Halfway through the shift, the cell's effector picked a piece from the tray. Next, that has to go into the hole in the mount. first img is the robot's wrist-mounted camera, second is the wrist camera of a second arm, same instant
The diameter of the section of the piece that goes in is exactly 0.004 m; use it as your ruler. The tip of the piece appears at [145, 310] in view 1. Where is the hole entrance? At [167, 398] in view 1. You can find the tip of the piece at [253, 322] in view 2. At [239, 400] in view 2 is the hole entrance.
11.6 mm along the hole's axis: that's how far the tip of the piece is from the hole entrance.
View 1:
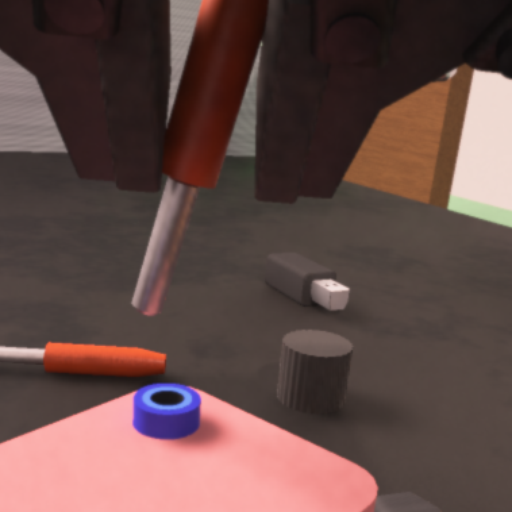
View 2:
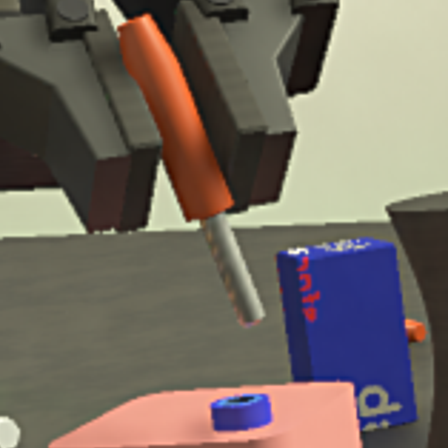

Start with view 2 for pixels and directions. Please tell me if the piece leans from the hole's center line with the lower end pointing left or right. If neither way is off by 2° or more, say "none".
right
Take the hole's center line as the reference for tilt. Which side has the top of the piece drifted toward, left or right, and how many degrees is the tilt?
Left, 13°
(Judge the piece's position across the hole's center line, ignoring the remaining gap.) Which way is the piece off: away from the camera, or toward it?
toward
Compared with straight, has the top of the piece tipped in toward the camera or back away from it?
It has tipped 5 degrees in toward the camera.
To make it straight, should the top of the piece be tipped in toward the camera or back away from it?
It should be tipped 5 degrees back away from the camera.
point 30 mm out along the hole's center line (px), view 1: [175, 170]
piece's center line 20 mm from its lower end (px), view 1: [190, 161]
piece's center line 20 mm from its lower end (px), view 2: [204, 199]
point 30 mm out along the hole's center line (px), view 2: [211, 203]
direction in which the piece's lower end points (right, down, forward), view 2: [0.33, 0.91, 0.26]
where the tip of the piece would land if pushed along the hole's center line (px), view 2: [264, 398]
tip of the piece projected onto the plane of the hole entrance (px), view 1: [144, 390]
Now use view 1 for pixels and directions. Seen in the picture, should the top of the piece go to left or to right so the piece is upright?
left
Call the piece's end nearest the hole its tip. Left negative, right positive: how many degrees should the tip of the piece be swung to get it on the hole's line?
14°
